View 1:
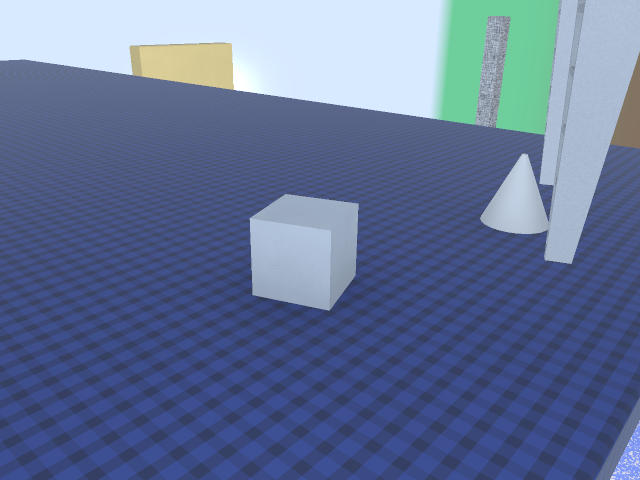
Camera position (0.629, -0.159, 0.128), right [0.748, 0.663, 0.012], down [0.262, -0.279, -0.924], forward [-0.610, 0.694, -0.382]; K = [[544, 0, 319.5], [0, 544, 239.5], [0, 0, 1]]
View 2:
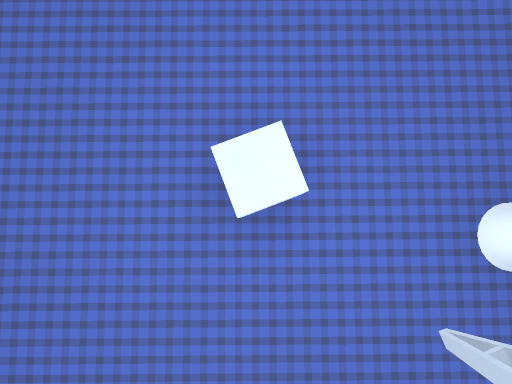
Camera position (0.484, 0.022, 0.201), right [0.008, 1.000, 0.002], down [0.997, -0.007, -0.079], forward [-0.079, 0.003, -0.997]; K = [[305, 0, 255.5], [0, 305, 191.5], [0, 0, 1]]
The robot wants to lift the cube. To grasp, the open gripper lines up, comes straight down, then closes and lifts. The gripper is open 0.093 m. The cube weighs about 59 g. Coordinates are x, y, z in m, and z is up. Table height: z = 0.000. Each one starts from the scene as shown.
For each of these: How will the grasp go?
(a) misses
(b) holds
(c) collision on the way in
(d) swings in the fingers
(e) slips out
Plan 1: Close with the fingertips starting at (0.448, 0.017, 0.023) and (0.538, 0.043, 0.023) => c
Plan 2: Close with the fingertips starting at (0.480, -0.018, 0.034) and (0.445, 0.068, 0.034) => b
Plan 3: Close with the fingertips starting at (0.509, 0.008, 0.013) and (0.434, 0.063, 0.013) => e
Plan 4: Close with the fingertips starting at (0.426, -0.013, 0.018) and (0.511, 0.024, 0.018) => b
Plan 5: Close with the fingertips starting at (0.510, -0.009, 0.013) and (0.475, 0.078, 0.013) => a
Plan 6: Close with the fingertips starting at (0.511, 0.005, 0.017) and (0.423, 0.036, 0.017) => b
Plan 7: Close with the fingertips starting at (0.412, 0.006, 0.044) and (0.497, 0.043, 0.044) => a
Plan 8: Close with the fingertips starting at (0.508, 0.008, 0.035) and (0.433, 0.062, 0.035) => e
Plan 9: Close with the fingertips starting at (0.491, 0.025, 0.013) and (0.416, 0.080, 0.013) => e
